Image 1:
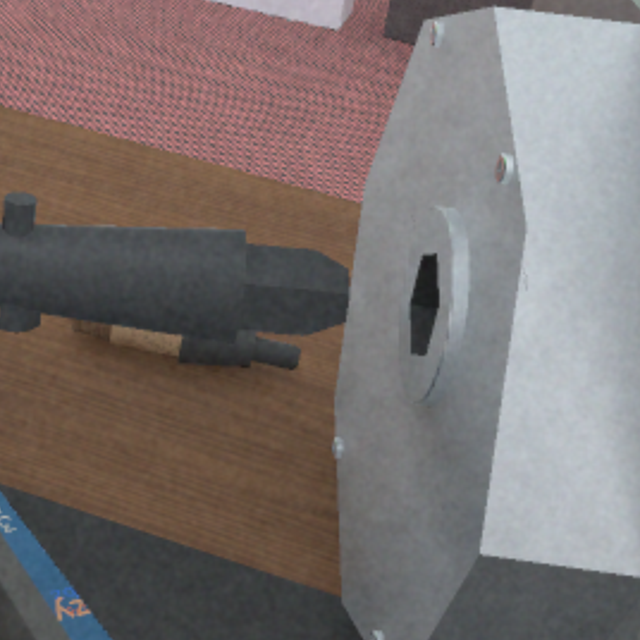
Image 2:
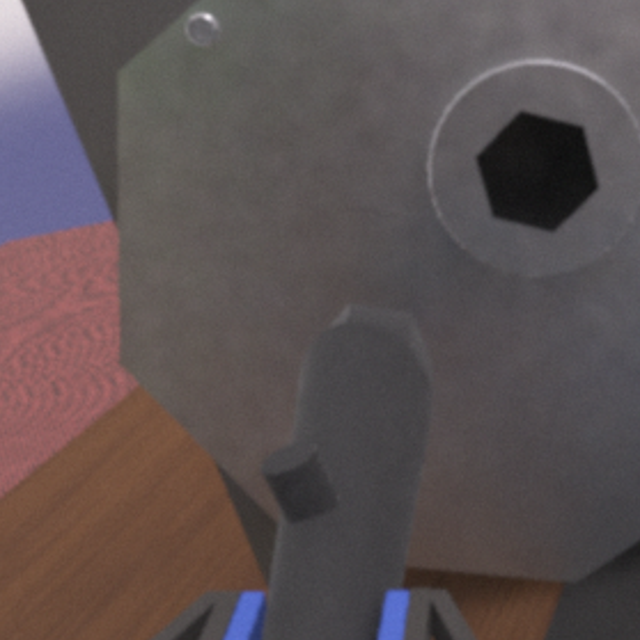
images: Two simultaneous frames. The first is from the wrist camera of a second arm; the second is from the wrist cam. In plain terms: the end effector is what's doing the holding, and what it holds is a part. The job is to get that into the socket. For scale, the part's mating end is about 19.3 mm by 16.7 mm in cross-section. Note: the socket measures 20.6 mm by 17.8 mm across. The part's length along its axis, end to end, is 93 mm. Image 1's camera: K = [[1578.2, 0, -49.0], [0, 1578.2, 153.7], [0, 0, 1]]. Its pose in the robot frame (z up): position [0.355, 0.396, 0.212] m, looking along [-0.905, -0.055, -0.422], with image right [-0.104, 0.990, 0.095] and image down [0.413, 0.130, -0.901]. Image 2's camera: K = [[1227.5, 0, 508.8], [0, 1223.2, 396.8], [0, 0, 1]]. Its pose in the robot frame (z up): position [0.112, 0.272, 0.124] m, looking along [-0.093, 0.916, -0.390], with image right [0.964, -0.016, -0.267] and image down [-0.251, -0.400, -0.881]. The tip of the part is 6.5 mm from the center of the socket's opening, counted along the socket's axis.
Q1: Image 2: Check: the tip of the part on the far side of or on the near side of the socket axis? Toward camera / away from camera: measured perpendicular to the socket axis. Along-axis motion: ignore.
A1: Far side
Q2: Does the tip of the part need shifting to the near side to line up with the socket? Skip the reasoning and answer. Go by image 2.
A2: Yes
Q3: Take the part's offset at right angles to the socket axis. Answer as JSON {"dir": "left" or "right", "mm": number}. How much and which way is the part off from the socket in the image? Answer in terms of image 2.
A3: {"dir": "left", "mm": 23.7}
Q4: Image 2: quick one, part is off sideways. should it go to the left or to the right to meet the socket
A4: to the right
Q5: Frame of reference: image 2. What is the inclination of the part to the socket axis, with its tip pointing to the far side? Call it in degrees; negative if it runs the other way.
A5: -2
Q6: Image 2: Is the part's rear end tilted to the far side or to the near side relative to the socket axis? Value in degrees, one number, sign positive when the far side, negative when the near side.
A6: 2
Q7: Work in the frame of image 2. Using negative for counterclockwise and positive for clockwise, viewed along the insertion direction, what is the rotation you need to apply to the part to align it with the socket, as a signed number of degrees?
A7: +3°
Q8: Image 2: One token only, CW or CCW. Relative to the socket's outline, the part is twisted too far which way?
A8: CCW
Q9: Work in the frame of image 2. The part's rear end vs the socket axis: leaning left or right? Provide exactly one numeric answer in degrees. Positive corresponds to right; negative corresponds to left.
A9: 1
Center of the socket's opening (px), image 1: (424, 304)
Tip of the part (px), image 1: (344, 296)
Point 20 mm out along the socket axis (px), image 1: (309, 289)
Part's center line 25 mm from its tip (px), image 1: (217, 285)
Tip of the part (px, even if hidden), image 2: (376, 339)
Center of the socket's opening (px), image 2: (537, 172)
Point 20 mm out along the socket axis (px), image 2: (542, 204)
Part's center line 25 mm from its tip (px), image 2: (365, 407)
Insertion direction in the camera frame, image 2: [-0.02, -0.40, 0.92]
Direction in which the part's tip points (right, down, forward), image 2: [-0.03, -0.44, 0.90]
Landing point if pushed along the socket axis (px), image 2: (379, 325)
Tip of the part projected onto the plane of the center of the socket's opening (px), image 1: (377, 301)
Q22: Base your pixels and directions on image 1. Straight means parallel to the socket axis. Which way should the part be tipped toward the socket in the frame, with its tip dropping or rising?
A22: dropping
